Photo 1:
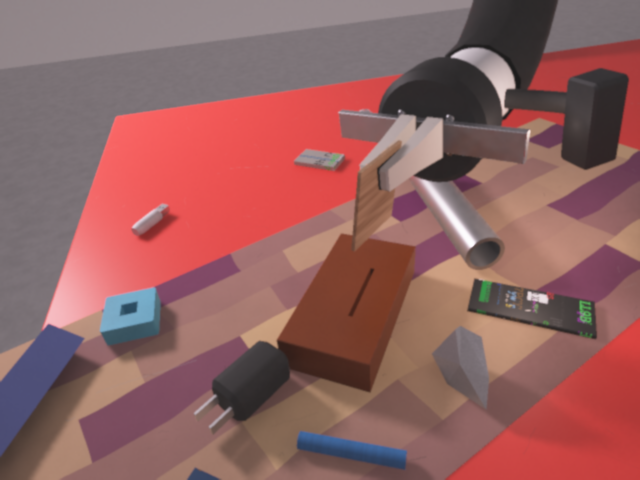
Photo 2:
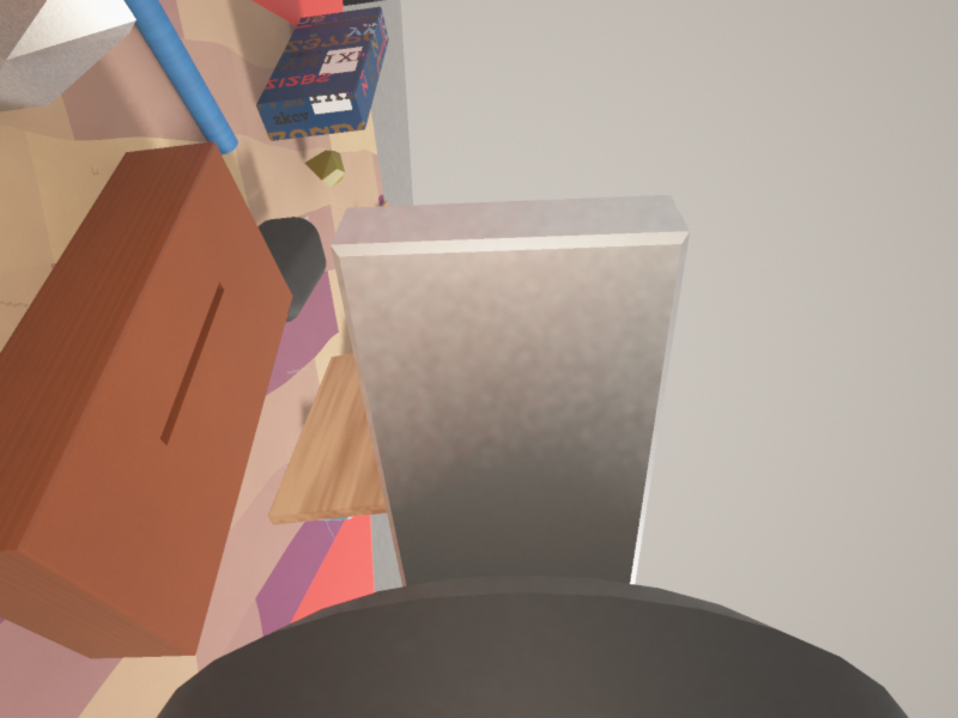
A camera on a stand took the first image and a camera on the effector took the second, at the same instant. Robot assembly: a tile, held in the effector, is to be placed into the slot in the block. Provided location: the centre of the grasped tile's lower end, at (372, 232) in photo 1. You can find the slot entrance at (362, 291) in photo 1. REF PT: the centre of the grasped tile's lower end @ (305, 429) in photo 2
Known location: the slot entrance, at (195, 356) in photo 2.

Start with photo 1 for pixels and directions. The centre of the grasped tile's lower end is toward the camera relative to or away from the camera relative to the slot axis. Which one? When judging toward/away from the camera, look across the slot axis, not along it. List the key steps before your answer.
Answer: Photo 1: leading end at (372, 232), slot at (362, 291)
Photo 2: leading end at (305, 429), slot at (195, 356)
Let g be the gap along the axis, d the offset away from photo 1's camera, and s the offset to the right in photo 1
s ≈ 7.2 mm
In photo 1 it looks 37.2 mm out along the axis: 0.73 g + 0.68 d - 0.01 s = 37.2
In photo 2 it looks 19.1 mm out along the axis: 0.87 g - 0.2 d - 0.45 s = 19.1
Solving: g = 30.7 mm, d = 21.9 mm
Final answer: Away
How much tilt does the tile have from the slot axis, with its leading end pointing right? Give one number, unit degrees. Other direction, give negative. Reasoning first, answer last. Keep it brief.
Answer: Leading end at (372, 232)
50 mm back along its center line: (380, 163)
If it were straight, that would be at (371, 162)
The difference has a component of 8.4 px right
At about 1.75 px/mm, that's 8.4 / 1.75 = 4.8 mm
Its back end leans asin(4.8 / 50) = 6° that way, so its leading end points left
Final answer: -6
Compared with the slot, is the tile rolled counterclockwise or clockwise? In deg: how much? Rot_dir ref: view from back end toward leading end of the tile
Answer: Clockwise, 14 degrees
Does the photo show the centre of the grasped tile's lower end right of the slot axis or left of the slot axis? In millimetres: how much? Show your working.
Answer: Leading end at (372, 232), slot at (362, 291)
Gap along the axis ≈ 30.9 mm
Pushed straight in, it lands at (372, 269)
Its miss has a component of 10.9 px right
Scale that way ≈ 1.52 px/mm
Offset = 10.9 / 1.52 = 7.2 mm
Final answer: Right, 7.2 mm
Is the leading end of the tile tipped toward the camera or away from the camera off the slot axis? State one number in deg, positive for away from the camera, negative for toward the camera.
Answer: 2
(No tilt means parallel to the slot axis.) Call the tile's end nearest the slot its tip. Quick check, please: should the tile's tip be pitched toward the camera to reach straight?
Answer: Yes
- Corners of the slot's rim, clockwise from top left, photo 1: (370, 268), (374, 268), (352, 316), (347, 315)
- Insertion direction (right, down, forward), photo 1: [0.07, 0.80, 0.60]
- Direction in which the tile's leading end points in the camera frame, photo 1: [-0.02, 0.78, 0.63]
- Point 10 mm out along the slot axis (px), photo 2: (236, 352)
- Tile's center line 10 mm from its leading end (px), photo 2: (351, 423)
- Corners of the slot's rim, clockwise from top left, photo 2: (219, 281), (224, 289), (166, 446), (160, 438)
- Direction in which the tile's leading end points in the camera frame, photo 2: [-0.97, 0.14, 0.18]
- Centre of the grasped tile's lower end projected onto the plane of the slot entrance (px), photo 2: (164, 439)
